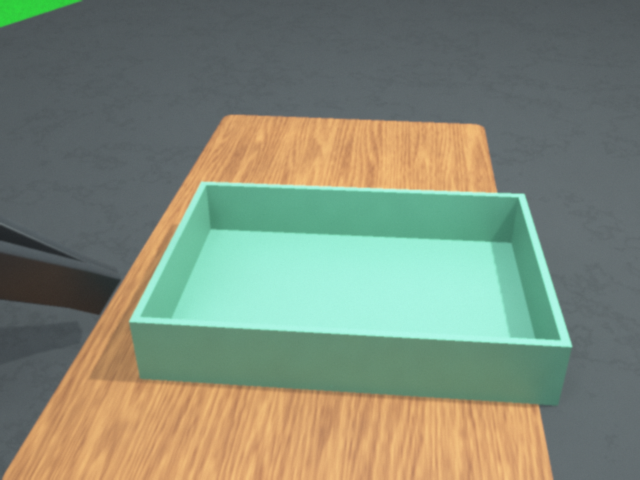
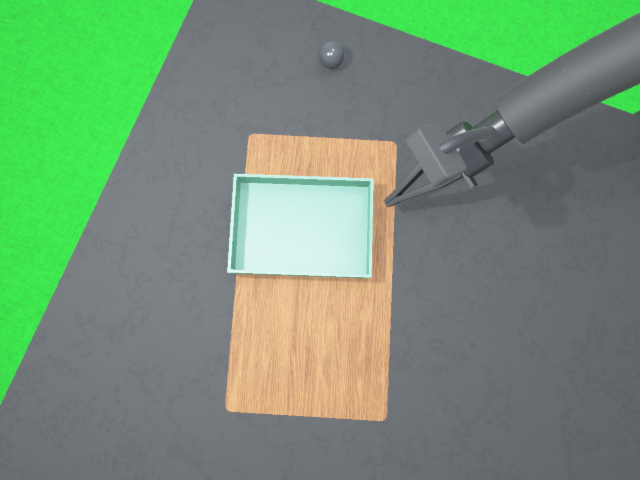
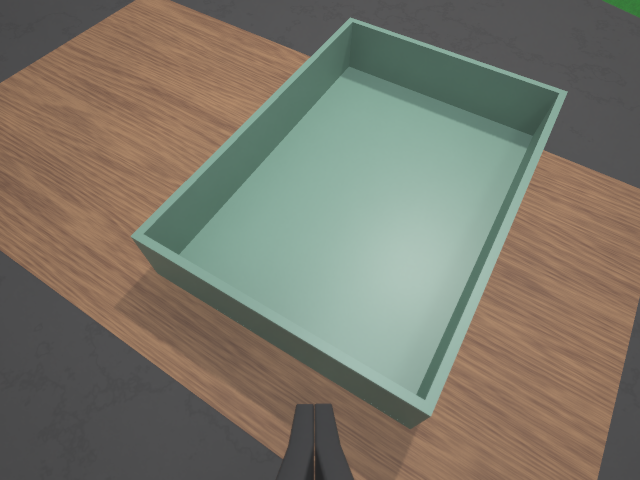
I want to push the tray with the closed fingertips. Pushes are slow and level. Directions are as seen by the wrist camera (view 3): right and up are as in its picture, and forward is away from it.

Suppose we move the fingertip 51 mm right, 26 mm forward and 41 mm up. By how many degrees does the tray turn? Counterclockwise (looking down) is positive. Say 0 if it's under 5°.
16
